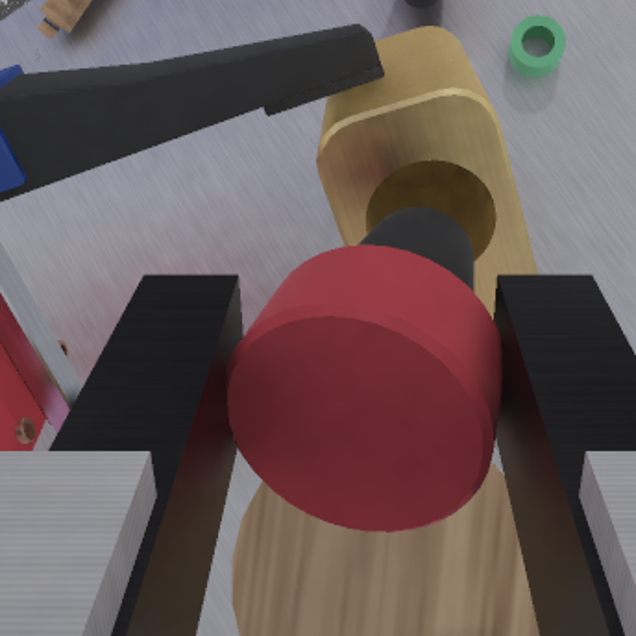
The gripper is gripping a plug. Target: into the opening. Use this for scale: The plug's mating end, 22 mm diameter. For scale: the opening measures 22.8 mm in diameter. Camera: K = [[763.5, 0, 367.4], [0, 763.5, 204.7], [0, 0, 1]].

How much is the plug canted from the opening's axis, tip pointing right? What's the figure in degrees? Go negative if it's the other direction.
13.9
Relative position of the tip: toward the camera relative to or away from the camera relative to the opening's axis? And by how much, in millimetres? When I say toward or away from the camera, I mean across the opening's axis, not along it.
toward, 1 mm
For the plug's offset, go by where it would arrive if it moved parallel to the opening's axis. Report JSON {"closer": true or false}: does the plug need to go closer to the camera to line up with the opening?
{"closer": false}
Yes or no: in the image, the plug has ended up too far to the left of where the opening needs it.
Yes
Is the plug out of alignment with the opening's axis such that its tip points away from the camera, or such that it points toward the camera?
away
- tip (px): (421, 254)
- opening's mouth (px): (430, 221)
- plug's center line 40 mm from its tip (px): (355, 416)
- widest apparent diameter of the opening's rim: 131 px
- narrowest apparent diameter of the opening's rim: 117 px
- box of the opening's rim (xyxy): [365, 160, 495, 278]
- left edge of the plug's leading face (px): (371, 257)
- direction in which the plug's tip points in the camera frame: [0.24, -0.39, 0.89]
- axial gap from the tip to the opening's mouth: 14 mm
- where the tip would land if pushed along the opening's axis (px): (416, 218)
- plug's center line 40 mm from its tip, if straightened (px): (444, 425)
